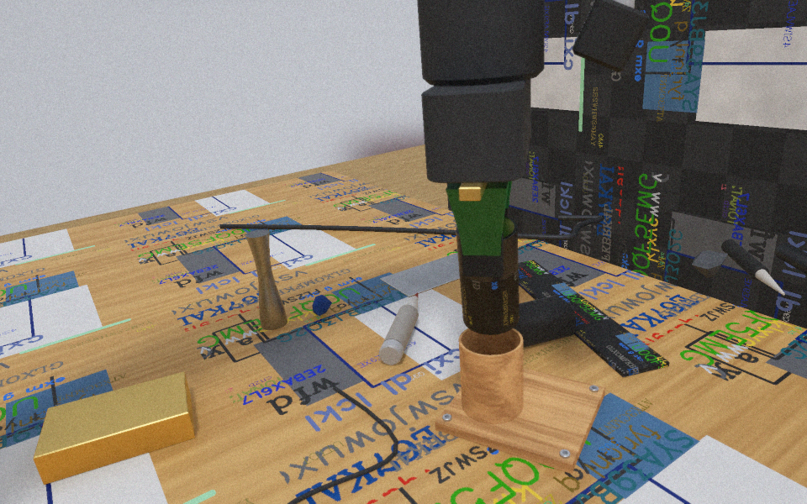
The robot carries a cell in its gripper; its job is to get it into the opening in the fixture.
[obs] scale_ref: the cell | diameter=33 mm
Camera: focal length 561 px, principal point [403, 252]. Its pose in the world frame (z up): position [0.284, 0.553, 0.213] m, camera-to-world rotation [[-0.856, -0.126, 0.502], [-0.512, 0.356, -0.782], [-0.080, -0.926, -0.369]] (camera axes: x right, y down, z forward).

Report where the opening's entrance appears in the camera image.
[490, 339]

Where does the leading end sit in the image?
[490, 317]

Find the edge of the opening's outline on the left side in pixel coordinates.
[461, 339]

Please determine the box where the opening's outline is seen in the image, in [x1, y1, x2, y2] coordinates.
[461, 324, 520, 355]

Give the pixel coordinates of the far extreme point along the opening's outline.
[490, 324]

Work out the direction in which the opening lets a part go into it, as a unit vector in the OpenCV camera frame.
[0.08, 0.93, 0.37]

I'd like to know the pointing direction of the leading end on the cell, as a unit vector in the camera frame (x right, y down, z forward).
[0.12, 0.86, 0.50]

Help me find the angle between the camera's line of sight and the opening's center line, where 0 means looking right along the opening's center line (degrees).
59.1

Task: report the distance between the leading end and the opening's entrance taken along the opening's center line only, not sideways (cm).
1.04

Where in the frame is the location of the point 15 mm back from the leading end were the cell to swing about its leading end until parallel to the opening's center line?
[490, 295]

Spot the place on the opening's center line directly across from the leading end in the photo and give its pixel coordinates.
[490, 323]

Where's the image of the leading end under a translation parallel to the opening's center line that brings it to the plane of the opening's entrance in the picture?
[491, 333]

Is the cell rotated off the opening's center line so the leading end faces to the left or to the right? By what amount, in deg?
1.1° right

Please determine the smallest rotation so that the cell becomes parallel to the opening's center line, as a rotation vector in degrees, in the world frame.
[8, 2, 0]

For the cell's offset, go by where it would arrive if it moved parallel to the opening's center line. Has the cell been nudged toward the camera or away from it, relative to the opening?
Away from it

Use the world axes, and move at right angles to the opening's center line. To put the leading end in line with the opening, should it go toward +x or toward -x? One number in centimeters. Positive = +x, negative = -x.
-0.23

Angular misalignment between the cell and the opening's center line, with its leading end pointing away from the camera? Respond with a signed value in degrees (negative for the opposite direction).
8.5

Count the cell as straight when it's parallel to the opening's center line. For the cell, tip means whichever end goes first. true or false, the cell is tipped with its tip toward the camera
false

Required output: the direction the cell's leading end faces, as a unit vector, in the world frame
[0.04, -0.14, -0.99]

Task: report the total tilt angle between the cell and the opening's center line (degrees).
8.6
